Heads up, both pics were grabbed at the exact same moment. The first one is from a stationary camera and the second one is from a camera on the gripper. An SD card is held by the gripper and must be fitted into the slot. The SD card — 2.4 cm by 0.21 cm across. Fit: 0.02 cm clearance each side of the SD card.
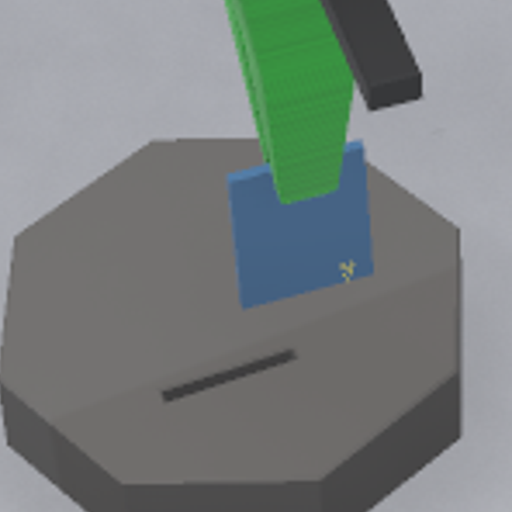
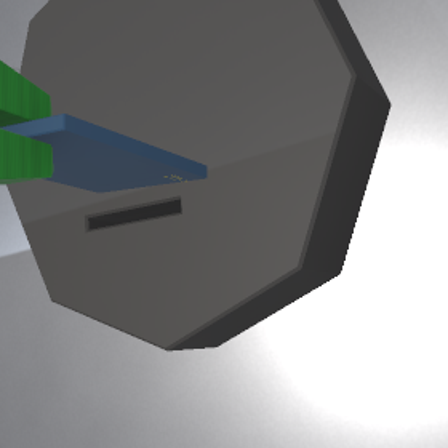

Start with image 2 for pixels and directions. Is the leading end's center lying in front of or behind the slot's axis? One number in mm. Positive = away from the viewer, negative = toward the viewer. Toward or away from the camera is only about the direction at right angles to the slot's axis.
-14

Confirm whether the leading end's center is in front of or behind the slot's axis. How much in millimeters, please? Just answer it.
in front, 14 mm

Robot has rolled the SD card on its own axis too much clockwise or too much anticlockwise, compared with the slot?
clockwise

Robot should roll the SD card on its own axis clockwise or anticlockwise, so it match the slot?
anticlockwise

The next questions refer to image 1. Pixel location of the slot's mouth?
(229, 373)

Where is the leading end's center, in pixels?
(306, 288)

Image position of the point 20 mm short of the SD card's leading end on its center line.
(299, 209)

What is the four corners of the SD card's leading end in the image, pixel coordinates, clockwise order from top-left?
(239, 302), (370, 266), (373, 275), (242, 310)

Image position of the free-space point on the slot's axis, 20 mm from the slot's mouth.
(221, 297)

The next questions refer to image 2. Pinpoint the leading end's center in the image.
(151, 180)

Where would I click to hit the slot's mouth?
(131, 214)

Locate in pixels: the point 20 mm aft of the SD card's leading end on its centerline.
(65, 154)

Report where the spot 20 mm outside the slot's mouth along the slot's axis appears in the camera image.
(56, 200)

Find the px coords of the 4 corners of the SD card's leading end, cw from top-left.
(100, 181), (207, 166), (208, 178), (100, 193)

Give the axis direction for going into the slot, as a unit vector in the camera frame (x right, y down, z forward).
[0.48, -0.04, 0.88]

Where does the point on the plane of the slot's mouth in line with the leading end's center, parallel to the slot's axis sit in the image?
(194, 192)

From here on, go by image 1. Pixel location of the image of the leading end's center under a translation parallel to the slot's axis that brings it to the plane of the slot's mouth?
(310, 337)
